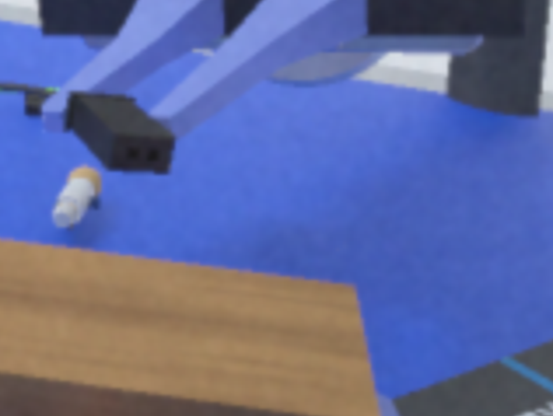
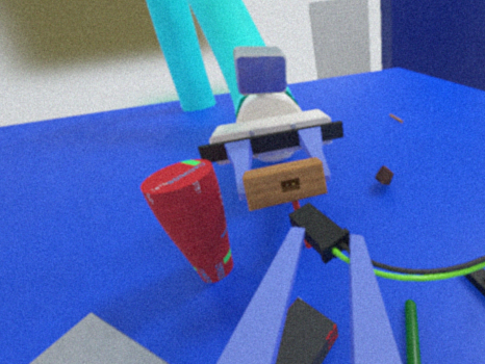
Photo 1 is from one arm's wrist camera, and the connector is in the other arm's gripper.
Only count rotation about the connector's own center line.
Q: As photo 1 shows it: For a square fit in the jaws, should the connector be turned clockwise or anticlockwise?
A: Anticlockwise
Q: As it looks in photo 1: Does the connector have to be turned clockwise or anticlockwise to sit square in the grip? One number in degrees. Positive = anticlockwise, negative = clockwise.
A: 16
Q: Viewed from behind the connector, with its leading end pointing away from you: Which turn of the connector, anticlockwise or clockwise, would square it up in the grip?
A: Clockwise
